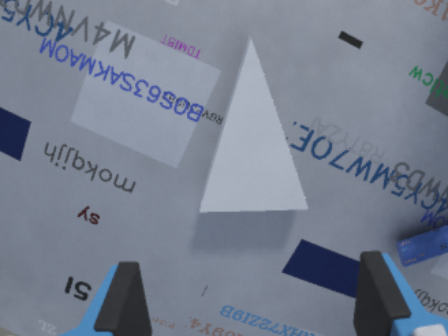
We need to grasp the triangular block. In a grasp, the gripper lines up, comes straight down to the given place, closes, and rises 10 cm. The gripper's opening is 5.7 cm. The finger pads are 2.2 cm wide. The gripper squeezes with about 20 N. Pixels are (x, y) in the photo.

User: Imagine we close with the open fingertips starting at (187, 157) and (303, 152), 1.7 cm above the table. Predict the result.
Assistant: It's held firmly, and lifts cleanly.
